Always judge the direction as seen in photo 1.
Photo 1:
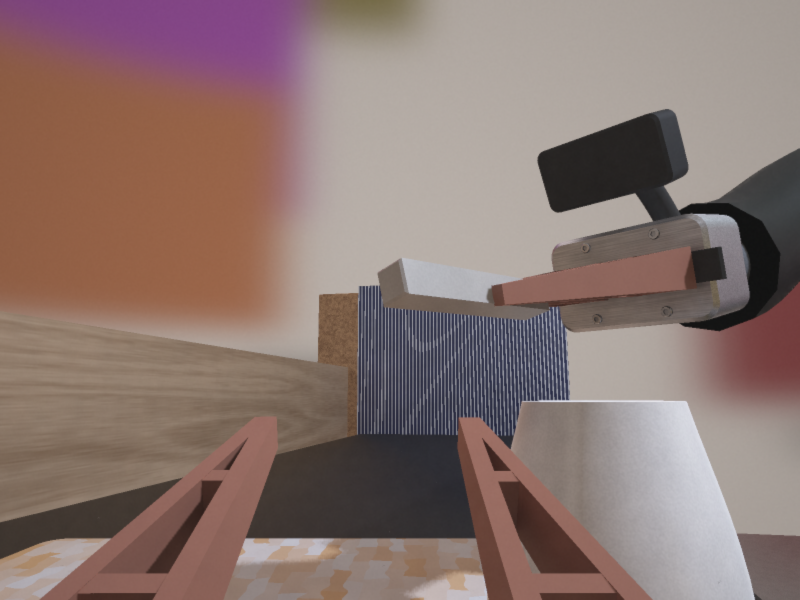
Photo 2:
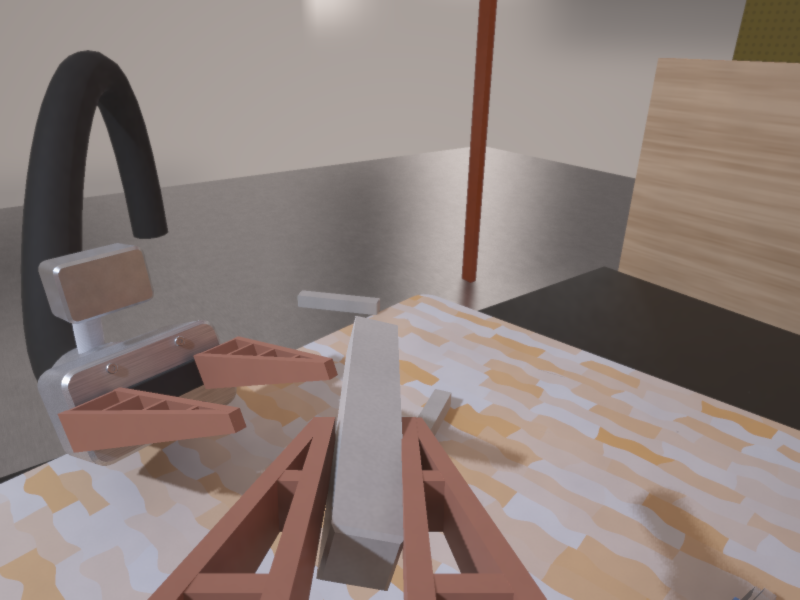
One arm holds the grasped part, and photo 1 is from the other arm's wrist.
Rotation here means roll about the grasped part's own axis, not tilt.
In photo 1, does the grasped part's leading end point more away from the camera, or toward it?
Toward
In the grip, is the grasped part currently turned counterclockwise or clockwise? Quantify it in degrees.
Counterclockwise, 14°
